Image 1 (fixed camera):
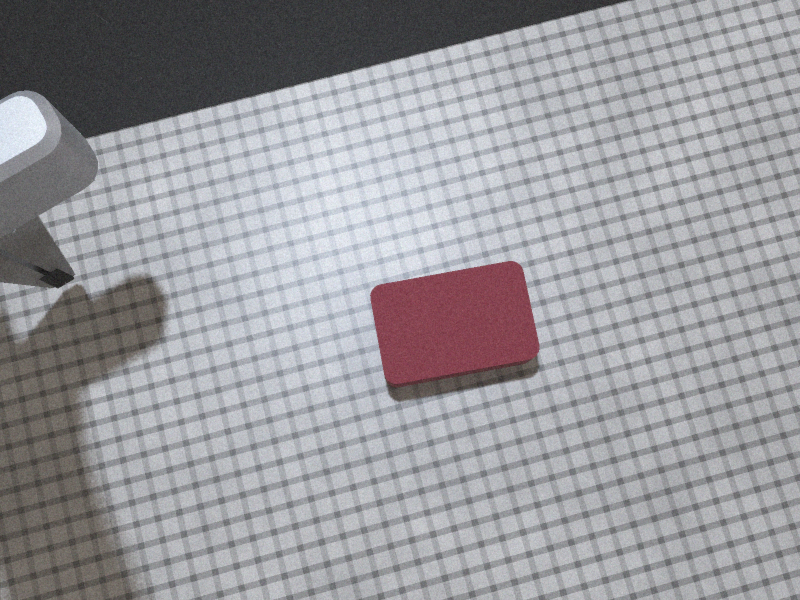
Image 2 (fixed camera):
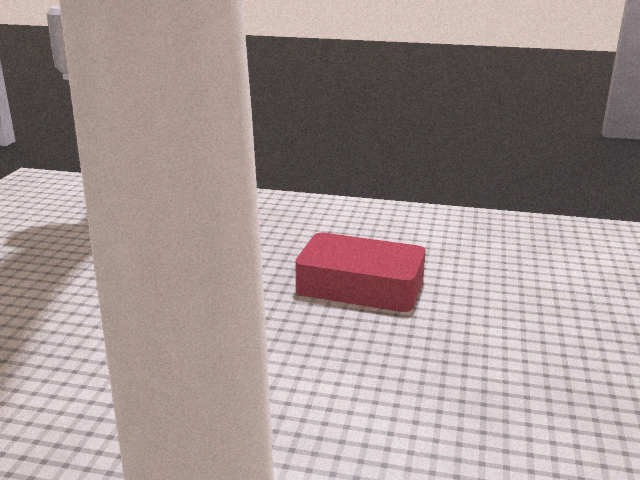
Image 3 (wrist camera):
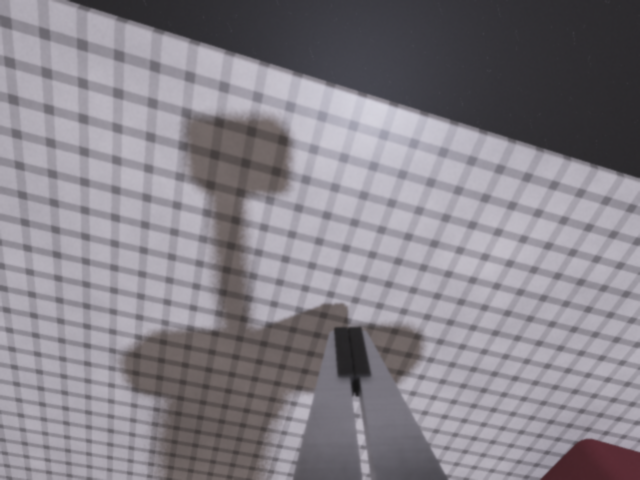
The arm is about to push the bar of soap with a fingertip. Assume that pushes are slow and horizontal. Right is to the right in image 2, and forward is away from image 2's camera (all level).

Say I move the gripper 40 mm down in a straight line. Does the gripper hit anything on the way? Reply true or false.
true
